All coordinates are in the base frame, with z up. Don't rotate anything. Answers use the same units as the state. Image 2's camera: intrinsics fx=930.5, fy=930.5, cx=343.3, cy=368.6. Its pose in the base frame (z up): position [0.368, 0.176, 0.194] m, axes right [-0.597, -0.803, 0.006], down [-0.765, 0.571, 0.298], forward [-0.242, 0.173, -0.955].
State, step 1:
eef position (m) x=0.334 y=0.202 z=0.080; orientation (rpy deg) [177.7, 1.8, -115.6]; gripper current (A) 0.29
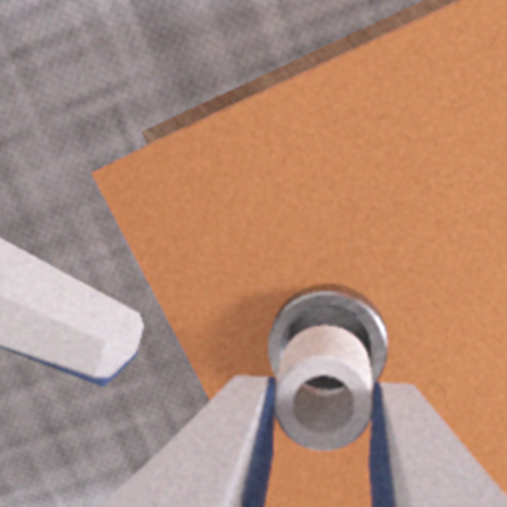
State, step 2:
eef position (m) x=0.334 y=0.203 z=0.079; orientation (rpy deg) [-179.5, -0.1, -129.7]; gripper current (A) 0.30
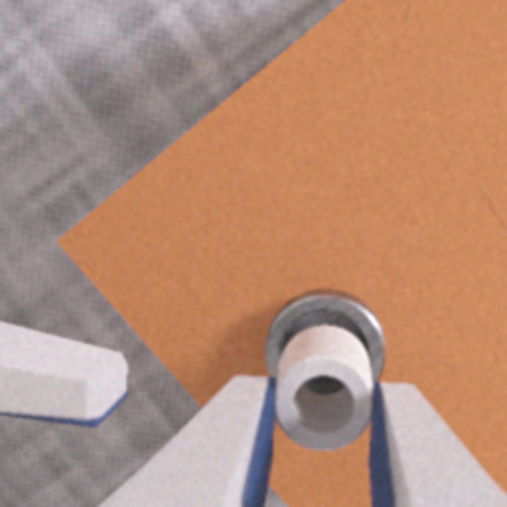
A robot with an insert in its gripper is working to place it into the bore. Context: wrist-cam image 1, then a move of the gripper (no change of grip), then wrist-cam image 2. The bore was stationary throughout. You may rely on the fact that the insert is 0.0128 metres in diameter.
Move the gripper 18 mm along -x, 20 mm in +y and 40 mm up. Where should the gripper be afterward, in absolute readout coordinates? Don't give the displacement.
x=0.316 y=0.223 z=0.119
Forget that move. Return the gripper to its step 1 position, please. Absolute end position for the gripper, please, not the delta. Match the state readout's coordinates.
x=0.334 y=0.202 z=0.080
